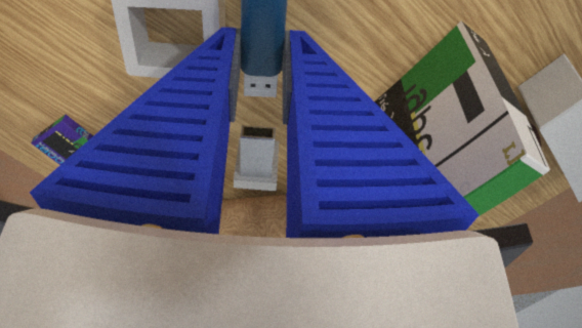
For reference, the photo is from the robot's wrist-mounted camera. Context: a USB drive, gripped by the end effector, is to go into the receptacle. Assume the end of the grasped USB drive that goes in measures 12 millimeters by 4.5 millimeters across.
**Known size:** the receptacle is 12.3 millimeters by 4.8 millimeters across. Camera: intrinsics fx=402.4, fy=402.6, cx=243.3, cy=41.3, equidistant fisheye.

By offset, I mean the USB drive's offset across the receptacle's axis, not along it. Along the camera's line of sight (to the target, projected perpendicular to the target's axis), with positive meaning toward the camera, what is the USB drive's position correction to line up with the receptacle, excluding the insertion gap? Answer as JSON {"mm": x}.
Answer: {"mm": -2.7}

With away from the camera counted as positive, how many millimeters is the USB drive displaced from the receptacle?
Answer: -2.7 mm

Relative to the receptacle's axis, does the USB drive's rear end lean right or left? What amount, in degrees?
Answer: 0 deg

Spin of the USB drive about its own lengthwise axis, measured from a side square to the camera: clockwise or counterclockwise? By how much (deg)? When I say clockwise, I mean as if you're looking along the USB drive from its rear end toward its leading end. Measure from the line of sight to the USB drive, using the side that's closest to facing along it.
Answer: 0 deg

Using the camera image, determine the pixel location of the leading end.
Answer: (260, 92)

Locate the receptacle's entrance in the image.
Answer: (258, 132)

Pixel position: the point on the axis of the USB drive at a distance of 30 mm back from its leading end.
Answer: (263, 26)

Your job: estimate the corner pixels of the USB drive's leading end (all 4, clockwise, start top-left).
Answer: (244, 87), (276, 89), (276, 97), (243, 96)

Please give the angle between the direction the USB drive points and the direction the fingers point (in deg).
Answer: 90 deg

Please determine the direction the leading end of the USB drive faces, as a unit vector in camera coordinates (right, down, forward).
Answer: [-0.01, 0.80, 0.60]

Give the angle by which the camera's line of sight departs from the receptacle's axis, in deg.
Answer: 40 deg

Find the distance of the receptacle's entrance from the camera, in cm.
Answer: 17.1 cm

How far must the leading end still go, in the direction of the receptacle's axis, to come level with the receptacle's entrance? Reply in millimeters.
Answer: 26.0 mm

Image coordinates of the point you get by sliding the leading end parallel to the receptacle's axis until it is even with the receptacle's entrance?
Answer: (257, 137)

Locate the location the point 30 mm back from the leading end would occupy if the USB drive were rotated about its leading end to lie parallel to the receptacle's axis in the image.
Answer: (263, 26)
